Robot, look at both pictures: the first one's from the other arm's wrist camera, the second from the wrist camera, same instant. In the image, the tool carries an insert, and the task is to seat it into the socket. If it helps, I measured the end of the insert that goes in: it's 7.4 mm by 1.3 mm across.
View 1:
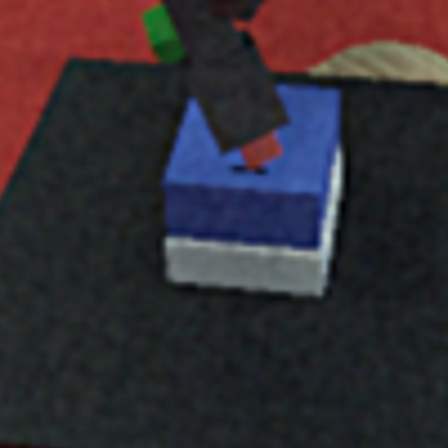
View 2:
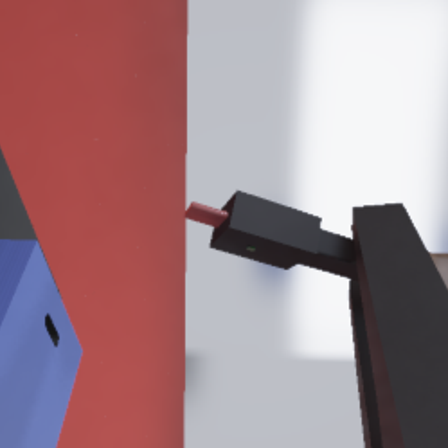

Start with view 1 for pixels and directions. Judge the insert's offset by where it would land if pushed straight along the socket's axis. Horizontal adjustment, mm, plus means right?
-3.2 mm

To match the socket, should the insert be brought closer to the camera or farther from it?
Farther

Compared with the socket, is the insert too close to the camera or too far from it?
Too close

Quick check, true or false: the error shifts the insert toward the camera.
True

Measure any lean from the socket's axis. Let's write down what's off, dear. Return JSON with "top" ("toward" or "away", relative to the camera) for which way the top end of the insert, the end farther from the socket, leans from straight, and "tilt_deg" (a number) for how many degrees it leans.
{"top": "away", "tilt_deg": 5}

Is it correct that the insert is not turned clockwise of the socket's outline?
Yes

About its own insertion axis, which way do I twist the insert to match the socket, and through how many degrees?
Clockwise, through 24 degrees.

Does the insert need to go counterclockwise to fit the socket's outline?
No

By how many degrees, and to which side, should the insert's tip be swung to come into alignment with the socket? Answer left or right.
20 degrees, left

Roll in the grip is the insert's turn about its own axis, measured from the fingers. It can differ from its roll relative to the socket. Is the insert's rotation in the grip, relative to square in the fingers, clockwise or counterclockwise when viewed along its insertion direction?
Counterclockwise

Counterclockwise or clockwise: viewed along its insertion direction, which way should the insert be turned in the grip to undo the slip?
It should be turned clockwise in the grip.
